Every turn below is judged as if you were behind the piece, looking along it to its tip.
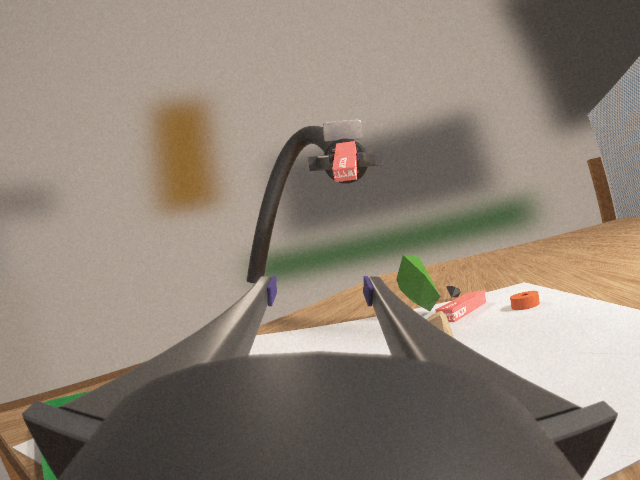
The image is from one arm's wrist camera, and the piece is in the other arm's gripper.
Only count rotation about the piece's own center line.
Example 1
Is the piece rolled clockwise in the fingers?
Yes
